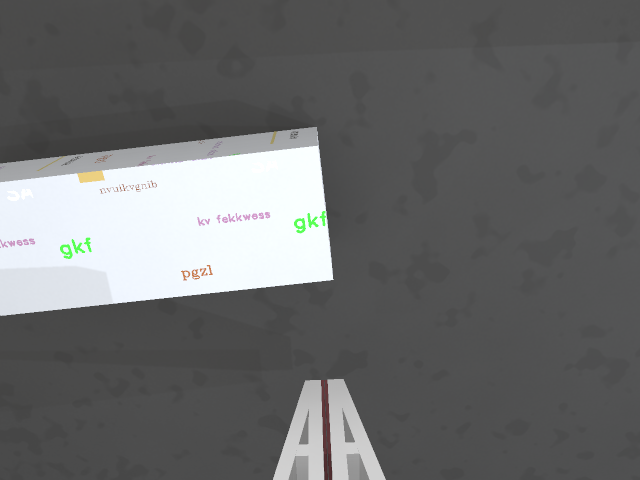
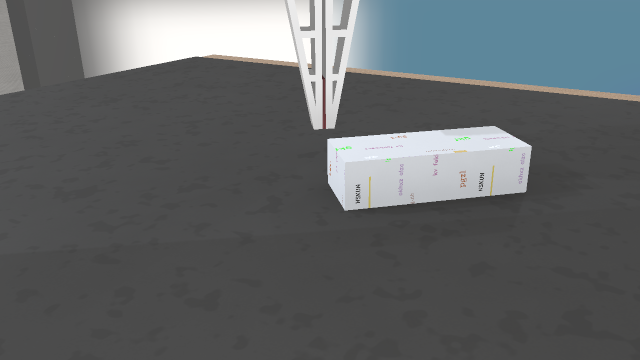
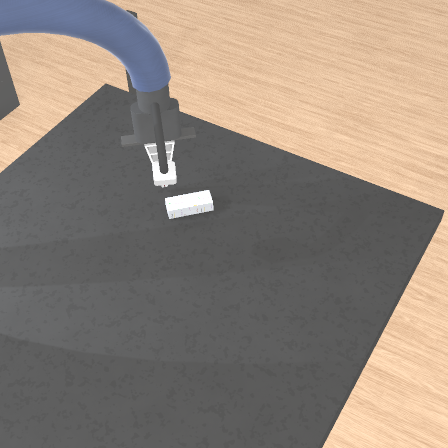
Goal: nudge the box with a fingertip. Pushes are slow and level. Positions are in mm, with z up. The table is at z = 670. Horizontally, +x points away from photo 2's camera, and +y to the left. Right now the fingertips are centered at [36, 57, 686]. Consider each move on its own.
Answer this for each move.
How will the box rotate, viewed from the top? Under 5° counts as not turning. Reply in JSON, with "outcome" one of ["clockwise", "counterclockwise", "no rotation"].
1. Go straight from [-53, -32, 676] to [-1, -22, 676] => {"outcome": "counterclockwise"}
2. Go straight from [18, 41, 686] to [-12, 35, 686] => {"outcome": "counterclockwise"}
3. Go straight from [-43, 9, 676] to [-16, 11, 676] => {"outcome": "no rotation"}
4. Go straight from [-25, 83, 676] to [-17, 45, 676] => {"outcome": "no rotation"}
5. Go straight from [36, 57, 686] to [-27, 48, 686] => {"outcome": "counterclockwise"}
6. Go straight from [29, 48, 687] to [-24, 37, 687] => {"outcome": "counterclockwise"}
